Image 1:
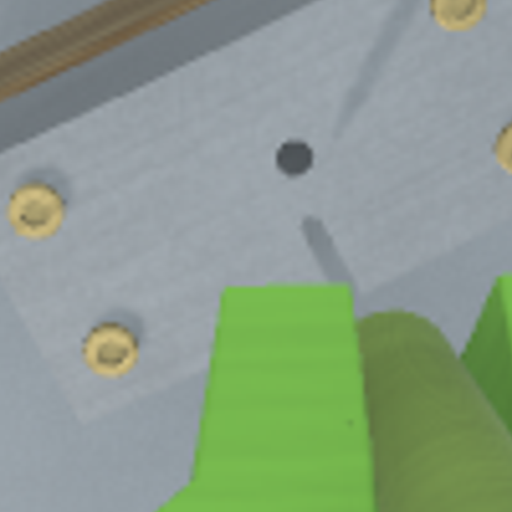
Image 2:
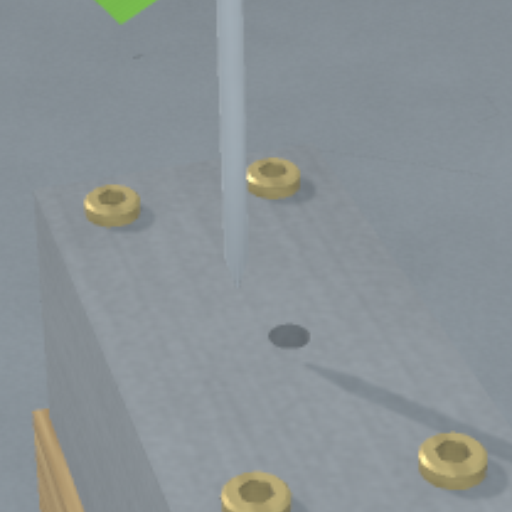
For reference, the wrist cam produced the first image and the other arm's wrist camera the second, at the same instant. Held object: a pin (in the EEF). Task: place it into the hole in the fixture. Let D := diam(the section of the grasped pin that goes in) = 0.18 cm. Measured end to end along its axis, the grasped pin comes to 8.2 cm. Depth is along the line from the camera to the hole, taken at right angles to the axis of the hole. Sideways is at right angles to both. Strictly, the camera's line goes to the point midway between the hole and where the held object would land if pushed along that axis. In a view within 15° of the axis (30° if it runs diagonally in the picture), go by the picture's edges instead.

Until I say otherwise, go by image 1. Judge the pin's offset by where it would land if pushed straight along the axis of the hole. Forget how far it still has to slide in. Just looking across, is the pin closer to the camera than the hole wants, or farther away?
farther away
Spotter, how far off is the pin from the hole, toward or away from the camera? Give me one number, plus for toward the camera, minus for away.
-3.5 mm
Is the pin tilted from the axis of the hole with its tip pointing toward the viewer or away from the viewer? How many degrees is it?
0.8° toward
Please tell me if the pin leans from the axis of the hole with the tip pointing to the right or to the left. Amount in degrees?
0.1° left
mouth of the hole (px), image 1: [294, 158]
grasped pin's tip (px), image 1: [306, 217]
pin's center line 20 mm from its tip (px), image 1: [354, 308]
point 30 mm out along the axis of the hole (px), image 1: [365, 280]
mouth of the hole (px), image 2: [289, 336]
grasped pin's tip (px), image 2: [237, 286]
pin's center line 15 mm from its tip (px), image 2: [232, 109]
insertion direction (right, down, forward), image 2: [0.04, 0.87, 0.49]
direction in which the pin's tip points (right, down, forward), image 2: [0.05, 0.87, 0.49]
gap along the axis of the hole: 0.0044 m
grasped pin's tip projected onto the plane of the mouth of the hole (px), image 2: [238, 335]
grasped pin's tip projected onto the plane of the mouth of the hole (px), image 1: [298, 202]
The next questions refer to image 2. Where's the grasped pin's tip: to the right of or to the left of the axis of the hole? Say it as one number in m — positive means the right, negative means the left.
-0.0038
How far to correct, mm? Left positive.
-3.8 mm
